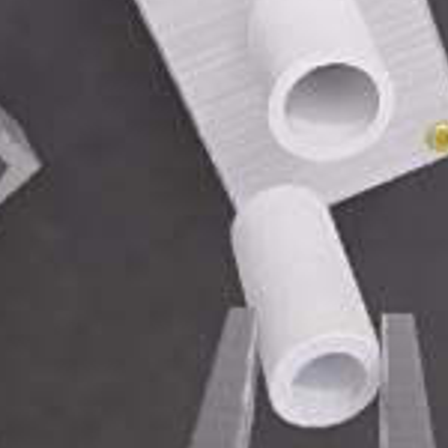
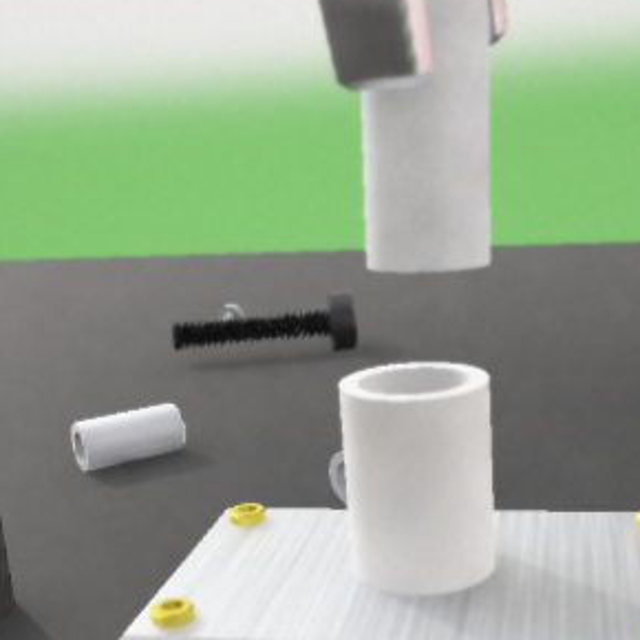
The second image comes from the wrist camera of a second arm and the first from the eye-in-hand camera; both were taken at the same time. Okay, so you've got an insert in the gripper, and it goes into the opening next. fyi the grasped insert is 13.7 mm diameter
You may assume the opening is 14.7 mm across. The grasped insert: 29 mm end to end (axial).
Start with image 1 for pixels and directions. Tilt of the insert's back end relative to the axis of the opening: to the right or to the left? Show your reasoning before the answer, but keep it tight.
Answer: Tip at [280, 227]
20 mm back along its center line: [312, 328]
If it were straight, that would be at [304, 329]
The difference has a component of 7.3 px to the right
At about 8.29 px/mm, that's 7.3 / 8.29 = 0.9 mm
Its back end leans asin(0.9 / 20) = 3° that way, so its tip points to the left
Answer: right

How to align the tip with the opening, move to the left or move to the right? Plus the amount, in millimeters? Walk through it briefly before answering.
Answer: Tip at [280, 227], opening at [332, 106]
Gap along the axis ≈ 16.5 mm
Pushed straight in, it lands at [264, 159]
Its miss has a component of 79.5 px to the left
Scale that way ≈ 6.73 px/mm
Offset = 79.5 / 6.73 = 11.8 mm
Answer: 11.8 mm right

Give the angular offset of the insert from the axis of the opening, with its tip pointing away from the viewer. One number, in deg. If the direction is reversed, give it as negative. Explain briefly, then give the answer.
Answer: Tip at [280, 227]
20 mm back along its center line: [312, 328]
If it were straight, that would be at [304, 329]
The difference has a component of 2.3 px away from the viewer
At about 6.35 px/mm, that's 2.3 / 6.35 = 0.4 mm
Its back end leans asin(0.4 / 20) = 1° that way, so its tip points toward the viewer
Answer: -1

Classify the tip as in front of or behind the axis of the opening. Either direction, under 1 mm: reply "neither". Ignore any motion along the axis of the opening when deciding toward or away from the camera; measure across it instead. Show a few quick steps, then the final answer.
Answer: Image 1: tip at [280, 227], opening at [332, 106]
Image 2: tip at [428, 265], opening at [413, 380]
Let g be the gap along the axis, d the offset away from image 1's camera, and s the offset to the right in image 1
s ≈ -11.8 mm
In image 1 it looks 13.1 mm out along the axis: 0.55 g + 0.83 d + 0.05 s = 13.1
In image 2 it looks 12.9 mm out along the axis: 0.97 g - 0.06 d + 0.24 s = 12.9
Solving: g = 16.6 mm, d = 5.5 mm
Answer: behind

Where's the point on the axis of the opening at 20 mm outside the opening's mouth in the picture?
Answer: [359, 184]

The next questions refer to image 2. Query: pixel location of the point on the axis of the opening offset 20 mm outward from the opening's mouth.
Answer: [405, 223]

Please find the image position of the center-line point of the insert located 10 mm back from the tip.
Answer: [426, 174]

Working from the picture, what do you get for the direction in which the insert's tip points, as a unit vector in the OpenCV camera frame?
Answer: [0.05, 0.97, 0.24]

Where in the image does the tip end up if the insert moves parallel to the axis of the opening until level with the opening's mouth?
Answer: [434, 405]

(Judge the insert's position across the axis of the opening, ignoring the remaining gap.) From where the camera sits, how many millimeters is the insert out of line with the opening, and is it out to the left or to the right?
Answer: 2.5 mm, to the right

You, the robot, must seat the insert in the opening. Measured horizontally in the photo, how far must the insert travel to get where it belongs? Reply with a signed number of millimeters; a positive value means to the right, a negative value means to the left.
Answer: -2.5 mm
